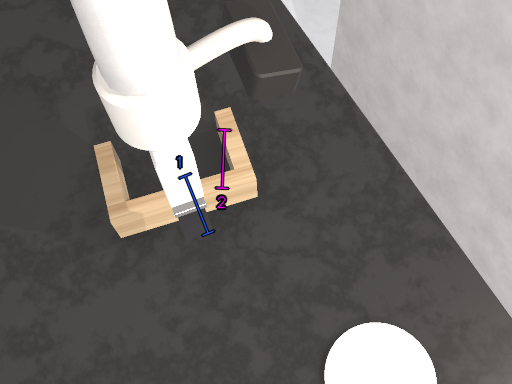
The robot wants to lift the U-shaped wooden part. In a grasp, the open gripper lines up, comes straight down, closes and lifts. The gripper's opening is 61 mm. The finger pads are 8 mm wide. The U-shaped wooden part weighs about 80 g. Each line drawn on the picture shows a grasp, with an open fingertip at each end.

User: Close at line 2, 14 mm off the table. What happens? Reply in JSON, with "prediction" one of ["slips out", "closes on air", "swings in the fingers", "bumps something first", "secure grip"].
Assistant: {"prediction": "bumps something first"}
